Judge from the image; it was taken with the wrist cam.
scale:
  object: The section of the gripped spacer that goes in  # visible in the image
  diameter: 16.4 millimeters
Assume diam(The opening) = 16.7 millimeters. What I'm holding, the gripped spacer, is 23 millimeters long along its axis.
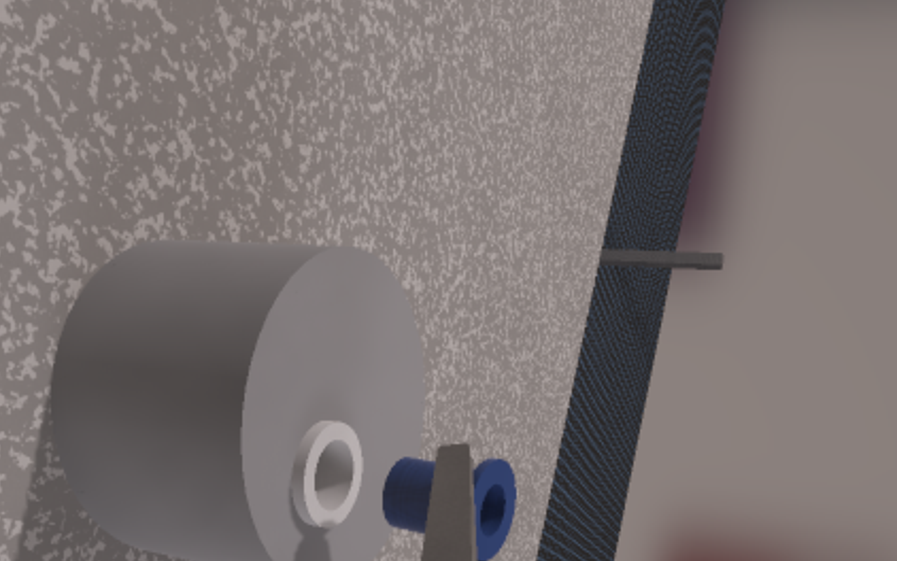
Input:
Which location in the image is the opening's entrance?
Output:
[334, 475]
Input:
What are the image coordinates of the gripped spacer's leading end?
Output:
[403, 492]
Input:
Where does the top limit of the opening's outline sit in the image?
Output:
[340, 439]
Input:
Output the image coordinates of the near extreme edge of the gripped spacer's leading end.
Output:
[383, 489]
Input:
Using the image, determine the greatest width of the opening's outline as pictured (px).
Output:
72 px
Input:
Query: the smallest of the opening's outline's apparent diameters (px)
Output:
38 px
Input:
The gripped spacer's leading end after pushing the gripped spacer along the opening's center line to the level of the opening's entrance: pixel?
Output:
[339, 482]
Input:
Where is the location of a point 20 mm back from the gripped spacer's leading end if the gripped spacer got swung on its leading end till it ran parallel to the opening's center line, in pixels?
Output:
[484, 506]
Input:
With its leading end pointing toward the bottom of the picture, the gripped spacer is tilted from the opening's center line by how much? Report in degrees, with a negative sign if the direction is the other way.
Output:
-2
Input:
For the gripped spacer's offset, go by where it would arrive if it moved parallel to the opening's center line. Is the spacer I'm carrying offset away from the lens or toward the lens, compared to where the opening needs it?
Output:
It's offset away from the lens.
